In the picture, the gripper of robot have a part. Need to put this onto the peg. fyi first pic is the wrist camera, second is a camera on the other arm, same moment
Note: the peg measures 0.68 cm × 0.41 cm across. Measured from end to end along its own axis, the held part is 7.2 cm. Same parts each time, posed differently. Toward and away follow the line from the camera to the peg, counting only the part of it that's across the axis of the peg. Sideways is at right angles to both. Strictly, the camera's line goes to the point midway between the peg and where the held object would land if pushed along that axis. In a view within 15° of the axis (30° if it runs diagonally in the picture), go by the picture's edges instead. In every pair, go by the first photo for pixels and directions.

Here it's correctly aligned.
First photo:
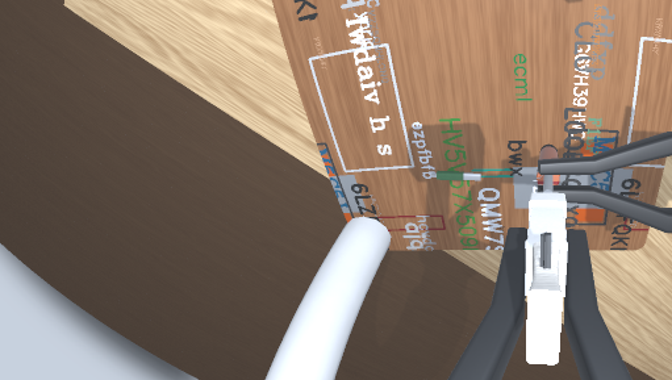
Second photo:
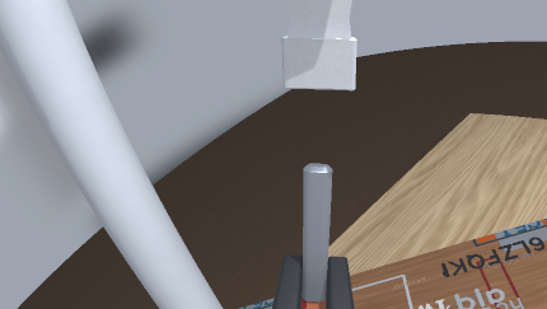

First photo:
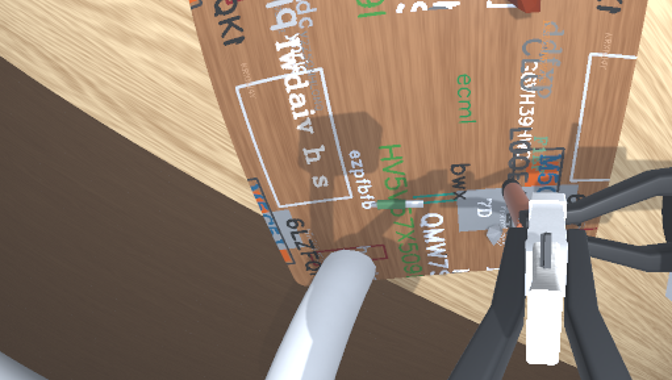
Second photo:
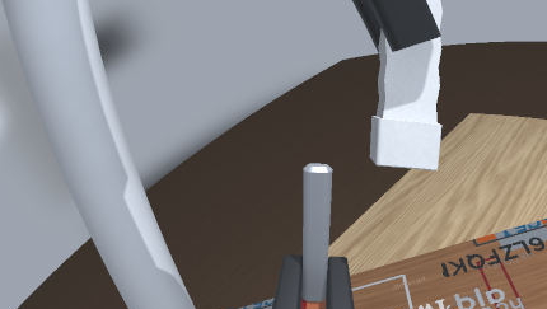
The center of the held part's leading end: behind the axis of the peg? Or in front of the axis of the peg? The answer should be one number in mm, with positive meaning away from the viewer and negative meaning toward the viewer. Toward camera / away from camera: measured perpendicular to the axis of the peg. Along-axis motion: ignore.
-17.7
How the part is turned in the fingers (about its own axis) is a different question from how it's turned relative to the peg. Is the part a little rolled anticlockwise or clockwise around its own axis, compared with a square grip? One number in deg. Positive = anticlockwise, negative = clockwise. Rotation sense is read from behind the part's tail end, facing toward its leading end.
0
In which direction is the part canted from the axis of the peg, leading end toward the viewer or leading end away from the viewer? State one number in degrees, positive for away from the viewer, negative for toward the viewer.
6
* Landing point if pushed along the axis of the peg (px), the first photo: x=546, y=211

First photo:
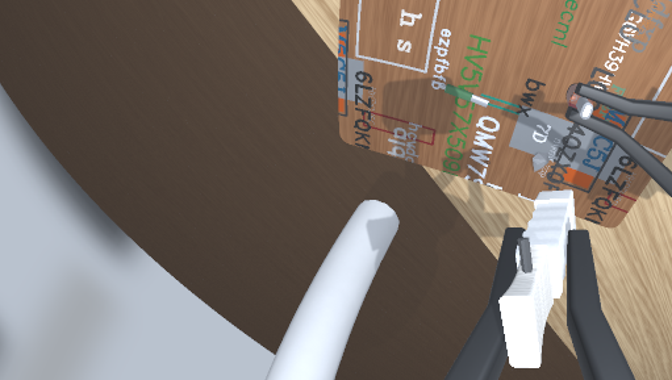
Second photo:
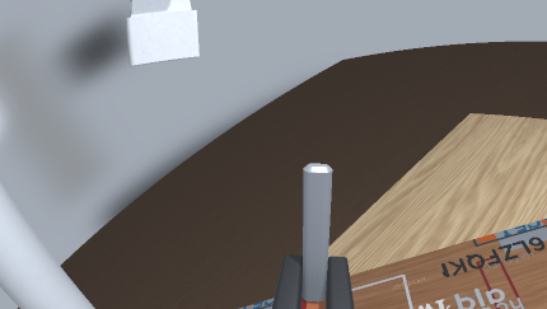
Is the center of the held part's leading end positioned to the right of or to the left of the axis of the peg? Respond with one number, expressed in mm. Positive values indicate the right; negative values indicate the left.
-10.1
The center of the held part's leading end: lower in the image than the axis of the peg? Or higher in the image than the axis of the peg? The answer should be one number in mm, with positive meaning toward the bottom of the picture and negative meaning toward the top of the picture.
31.8
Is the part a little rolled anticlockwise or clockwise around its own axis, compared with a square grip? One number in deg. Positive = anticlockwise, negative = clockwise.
7
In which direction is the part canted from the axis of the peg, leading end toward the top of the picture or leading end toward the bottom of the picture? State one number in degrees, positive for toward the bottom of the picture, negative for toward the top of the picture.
2
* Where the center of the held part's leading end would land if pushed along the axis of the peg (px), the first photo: x=558, y=188
